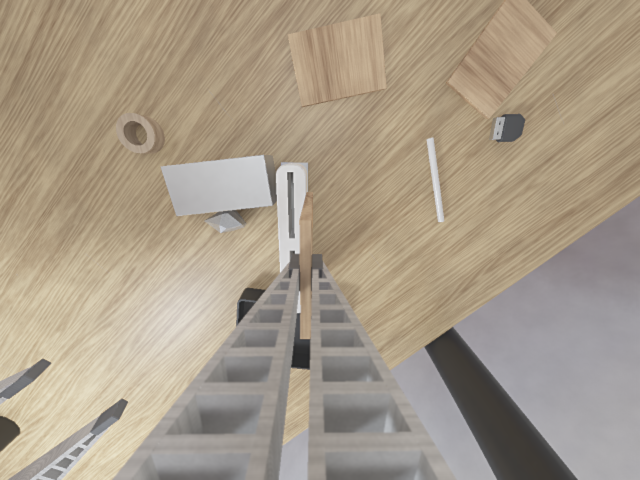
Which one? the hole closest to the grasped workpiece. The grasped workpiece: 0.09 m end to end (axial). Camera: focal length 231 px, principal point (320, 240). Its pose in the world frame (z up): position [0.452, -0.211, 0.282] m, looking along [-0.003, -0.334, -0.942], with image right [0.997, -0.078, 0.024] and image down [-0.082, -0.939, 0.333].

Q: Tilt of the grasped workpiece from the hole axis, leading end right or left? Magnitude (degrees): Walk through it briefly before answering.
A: Leading end at (309, 229)
50 mm back along its center line: (307, 252)
If it were straight, that would be at (308, 252)
The difference has a component of 0.3 px left
At about 1.59 px/mm, that's 0.3 / 1.59 = 0.2 mm
Its tail end leans asin(0.2 / 50) = 0° that way
Final answer: 0°
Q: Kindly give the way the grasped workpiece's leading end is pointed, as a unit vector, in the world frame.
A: [0.00, 0.00, -1.00]
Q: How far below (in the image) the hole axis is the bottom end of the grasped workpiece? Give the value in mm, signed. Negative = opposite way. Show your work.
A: Leading end at (309, 229), hole at (291, 206)
Gap along the axis ≈ 31.8 mm
Pushed straight in, it lands at (310, 219)
Its miss has a component of 13.2 px down in the image
Scale that way ≈ 1.03 px/mm
Offset = 13.2 / 1.03 = 12.8 mm
Final answer: 12.8
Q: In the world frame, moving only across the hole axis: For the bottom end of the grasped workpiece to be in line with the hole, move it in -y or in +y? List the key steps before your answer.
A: Move right ≈ -17.9 mm, along [1.00, -0.08, 0.00]
Move down in the image ≈ -12.9 mm, along [-0.08, -1.00, 0.00]
y: -17.9 × -0.08 + -12.9 × -1.0 = 14.3 mm
Final answer: +y
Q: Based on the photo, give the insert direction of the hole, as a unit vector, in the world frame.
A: [0.00, 0.00, -1.00]
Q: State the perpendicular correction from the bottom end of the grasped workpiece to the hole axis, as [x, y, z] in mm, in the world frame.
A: [-16.8, 14.2, 0.0]
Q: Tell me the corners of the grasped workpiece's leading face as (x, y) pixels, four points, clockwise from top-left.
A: (306, 191), (313, 191), (312, 263), (306, 263)
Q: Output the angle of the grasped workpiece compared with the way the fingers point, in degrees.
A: 0°
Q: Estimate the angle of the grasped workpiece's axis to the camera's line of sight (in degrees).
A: 17°
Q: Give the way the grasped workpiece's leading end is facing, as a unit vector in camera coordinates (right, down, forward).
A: [-0.02, -0.33, 0.94]
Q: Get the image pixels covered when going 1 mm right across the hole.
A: 1.1
